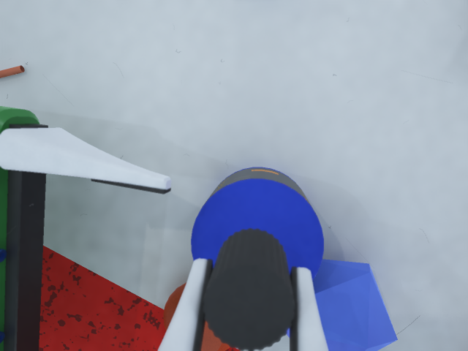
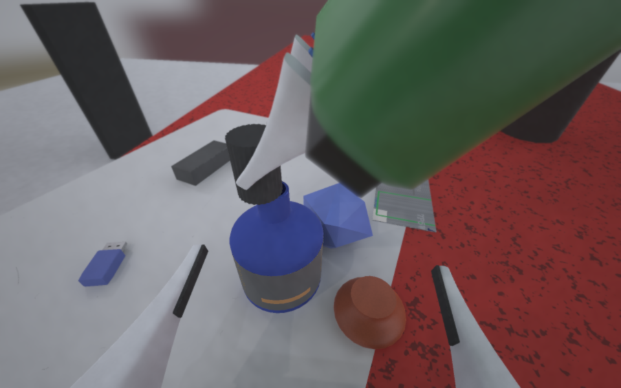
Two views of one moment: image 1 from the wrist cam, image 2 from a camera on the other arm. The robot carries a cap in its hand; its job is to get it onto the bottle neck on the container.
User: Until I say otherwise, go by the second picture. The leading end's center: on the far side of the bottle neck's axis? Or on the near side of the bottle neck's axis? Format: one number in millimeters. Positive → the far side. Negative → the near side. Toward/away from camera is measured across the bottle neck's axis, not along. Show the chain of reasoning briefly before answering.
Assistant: The second picture: leading end at [260, 190], bottle neck at [271, 189]
The first picture: leading end at [252, 261], bottle neck at [255, 278]
Let g be the gap along the axis, d the offset away from the second picture's camera, and s the offset to the right in the second picture
s ≈ -5.9 mm
In the second picture it looks 0.0 mm out along the axis: 0.79 g + 0.61 d + 0.02 s = 0.0
In the first picture it looks -1.3 mm across the axis (right is positive): 0.98 d + 0.22 s = -1.3
Solving: g = 0.2 mm, d = 0.0 mm
Answer: 0.0
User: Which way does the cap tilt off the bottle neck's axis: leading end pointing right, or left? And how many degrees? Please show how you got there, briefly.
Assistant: Leading end at [260, 190]
30 mm back along its center line: [252, 137]
If it were straight, that would be at [252, 137]
The difference has a component of 0.0 px right
At about 2.29 px/mm, that's 0.0 / 2.29 = 0.0 mm
Its rear end leans asin(0.0 / 30) = 0° that way
Answer: 0°
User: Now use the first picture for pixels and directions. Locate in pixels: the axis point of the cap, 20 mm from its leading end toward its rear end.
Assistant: [250, 287]
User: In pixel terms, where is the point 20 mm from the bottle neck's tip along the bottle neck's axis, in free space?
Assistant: [253, 307]
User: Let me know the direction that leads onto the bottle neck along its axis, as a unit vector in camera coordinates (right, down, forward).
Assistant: [0.06, -0.13, 0.99]
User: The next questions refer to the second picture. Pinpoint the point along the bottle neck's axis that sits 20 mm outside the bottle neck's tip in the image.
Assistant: [267, 156]
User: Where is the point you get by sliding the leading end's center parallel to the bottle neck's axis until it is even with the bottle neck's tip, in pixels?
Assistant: [260, 190]
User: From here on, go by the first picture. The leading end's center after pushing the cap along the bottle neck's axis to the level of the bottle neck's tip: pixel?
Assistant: [252, 261]
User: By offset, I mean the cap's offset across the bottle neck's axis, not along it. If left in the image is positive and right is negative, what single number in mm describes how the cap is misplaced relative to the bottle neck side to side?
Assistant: +1.4 mm
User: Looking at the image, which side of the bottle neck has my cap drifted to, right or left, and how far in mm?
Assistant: Left, 1.4 mm
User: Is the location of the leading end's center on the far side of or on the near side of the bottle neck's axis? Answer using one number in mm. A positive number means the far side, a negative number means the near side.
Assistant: -5.8
